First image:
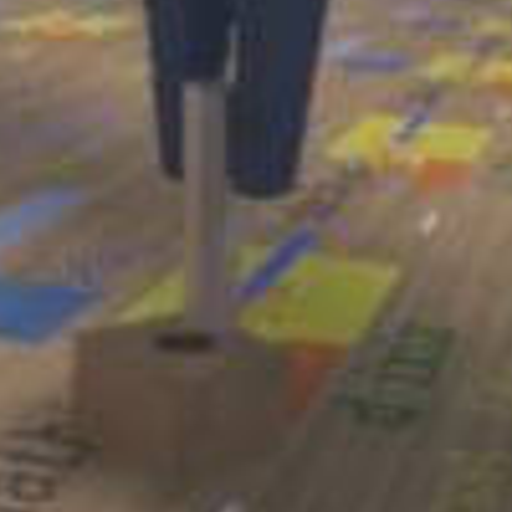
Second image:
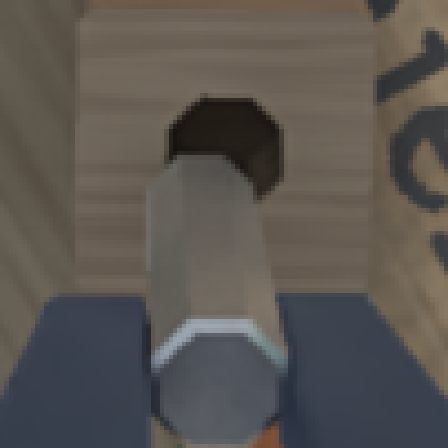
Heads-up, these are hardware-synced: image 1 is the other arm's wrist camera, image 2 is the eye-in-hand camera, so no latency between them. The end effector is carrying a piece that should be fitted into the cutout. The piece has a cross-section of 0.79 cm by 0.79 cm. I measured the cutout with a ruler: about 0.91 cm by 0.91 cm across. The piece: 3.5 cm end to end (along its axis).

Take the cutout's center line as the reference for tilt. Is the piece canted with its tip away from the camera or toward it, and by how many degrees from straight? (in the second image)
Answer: Tip away from the camera, 2°

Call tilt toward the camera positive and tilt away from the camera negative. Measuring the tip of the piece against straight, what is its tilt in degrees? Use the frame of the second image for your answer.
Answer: -2°

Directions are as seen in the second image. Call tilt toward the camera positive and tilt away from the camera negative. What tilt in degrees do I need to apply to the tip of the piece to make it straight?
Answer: +2°

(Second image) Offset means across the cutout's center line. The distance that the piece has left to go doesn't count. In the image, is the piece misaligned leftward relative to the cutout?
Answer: Yes

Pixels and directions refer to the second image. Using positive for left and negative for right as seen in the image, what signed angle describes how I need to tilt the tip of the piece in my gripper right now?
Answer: -3°

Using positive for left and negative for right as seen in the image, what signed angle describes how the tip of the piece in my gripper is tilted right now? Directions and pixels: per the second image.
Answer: 3°

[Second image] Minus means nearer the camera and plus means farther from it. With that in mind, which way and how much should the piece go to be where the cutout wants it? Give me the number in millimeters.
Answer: -3 mm
